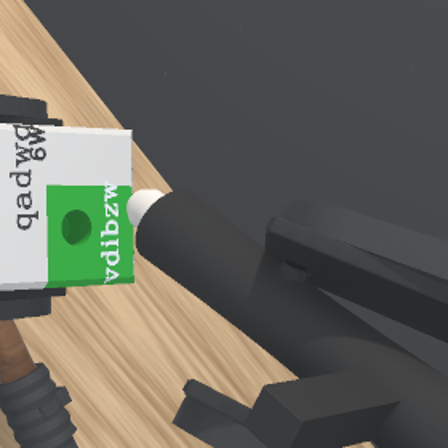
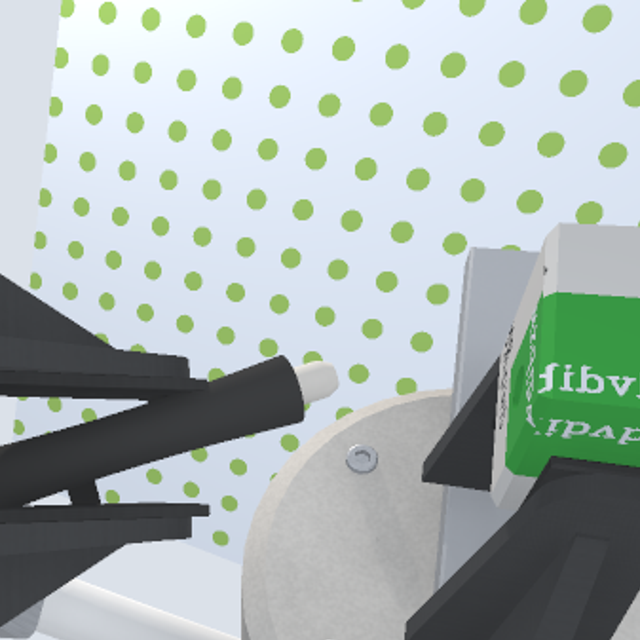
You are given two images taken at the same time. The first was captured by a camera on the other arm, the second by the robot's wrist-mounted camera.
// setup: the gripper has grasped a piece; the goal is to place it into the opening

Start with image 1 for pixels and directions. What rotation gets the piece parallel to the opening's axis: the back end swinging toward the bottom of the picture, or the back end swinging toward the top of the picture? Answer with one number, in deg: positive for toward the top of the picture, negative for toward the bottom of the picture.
30

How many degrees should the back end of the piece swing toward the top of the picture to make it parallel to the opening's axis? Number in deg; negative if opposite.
30

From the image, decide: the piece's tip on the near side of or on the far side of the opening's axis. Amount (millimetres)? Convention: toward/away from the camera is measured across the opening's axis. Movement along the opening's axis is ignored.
near side, 4.5 mm

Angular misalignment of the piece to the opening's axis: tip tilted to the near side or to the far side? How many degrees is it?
near side, 1 deg
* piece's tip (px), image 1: (138, 202)
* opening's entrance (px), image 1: (76, 227)
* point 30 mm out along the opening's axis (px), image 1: (267, 221)
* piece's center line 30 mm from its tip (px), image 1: (389, 394)
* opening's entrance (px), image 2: (518, 387)
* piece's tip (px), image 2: (333, 375)
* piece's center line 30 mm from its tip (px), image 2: (75, 455)
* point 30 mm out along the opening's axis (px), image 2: (219, 357)
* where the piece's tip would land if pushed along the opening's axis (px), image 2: (508, 393)
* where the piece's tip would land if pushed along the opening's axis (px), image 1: (45, 209)
